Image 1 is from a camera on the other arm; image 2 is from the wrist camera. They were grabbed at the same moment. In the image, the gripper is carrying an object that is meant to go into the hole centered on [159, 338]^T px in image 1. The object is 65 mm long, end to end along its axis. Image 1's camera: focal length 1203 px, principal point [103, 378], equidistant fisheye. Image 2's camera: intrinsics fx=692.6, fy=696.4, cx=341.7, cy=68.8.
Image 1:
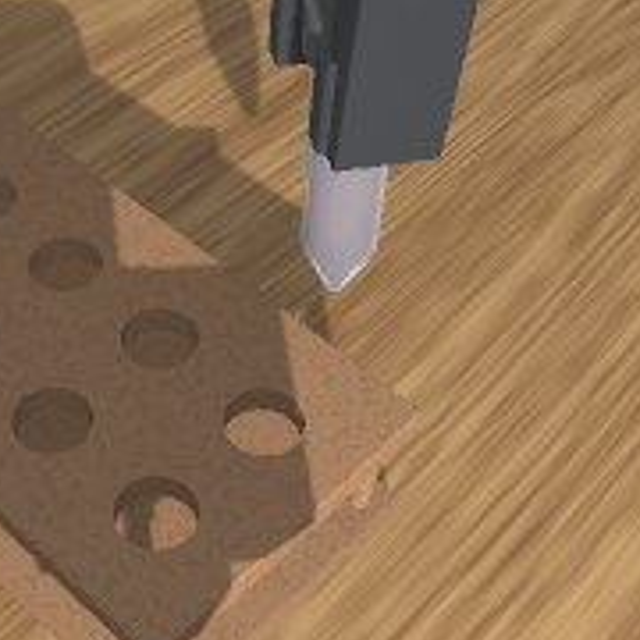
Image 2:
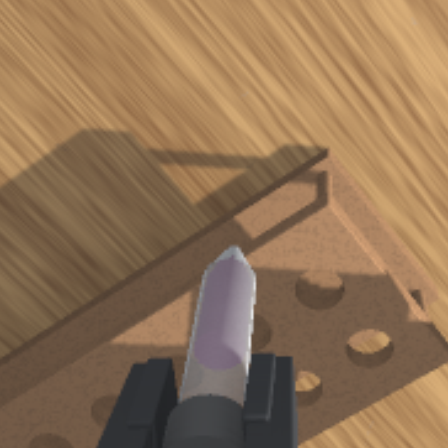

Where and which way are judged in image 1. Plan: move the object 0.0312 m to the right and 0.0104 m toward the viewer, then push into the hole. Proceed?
Not yet. That move goes the wrong way. Swing the object's tail end 3 degrees away from the viewer, pivoting on its leading end. Shift the object 0.0312 m to the left and 0.0104 m toward the viewer. Then slide it straight in.
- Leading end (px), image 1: [333, 284]
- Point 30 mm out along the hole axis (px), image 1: [157, 223]
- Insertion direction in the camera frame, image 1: [0.04, 0.60, 0.80]
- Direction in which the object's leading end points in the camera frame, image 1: [0.08, 0.56, 0.82]
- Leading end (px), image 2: [233, 251]
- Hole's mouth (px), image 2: [248, 332]
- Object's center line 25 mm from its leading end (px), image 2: [224, 315]
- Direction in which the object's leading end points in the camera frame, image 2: [-0.06, -0.37, 0.93]
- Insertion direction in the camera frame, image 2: [-0.02, -0.33, 0.94]
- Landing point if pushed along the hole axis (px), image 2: [236, 237]
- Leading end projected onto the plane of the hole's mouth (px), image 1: [330, 308]

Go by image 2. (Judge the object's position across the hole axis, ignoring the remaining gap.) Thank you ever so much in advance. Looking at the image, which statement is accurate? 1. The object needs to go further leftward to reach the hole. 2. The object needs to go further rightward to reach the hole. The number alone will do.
2

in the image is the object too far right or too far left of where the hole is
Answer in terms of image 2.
too far left
